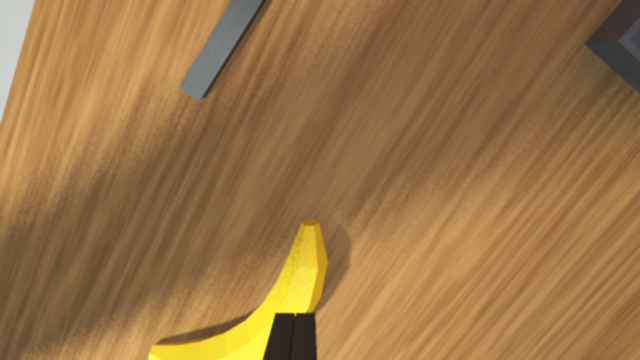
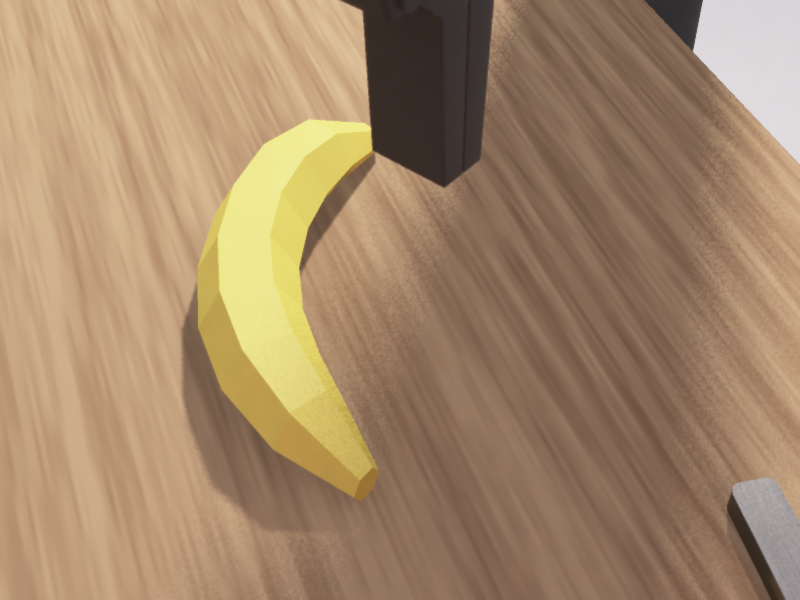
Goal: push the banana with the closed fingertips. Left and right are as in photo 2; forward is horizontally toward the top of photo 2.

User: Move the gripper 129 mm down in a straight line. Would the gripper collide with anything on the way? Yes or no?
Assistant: No
